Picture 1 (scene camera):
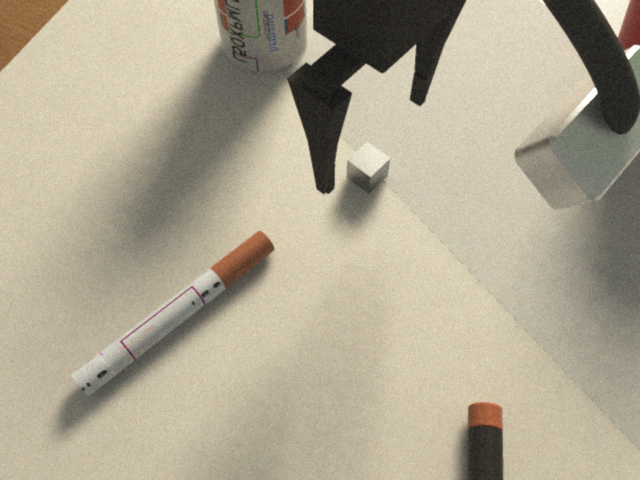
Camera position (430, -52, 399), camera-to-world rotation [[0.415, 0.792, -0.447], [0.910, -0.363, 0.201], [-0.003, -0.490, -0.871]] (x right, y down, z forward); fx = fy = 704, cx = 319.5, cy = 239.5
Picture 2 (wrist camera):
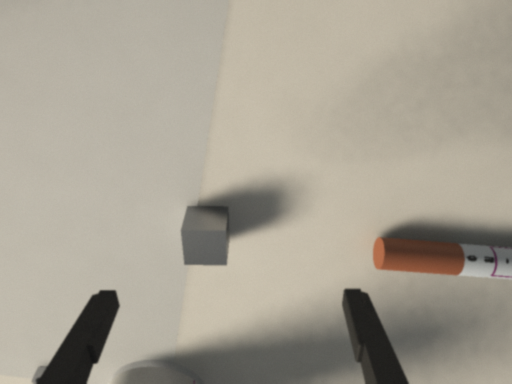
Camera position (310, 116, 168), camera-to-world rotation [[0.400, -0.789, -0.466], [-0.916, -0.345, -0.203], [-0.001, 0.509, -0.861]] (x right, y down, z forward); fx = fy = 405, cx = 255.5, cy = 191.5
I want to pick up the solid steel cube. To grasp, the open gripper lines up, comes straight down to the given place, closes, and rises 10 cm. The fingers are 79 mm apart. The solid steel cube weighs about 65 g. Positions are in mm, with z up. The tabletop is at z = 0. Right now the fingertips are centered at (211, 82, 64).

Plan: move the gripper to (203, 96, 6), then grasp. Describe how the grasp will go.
It's held firmly, and lifts cleanly.

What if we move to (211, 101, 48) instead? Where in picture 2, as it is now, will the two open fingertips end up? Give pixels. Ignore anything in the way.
(81, 253) and (291, 252)

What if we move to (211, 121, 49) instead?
(23, 237) and (241, 236)
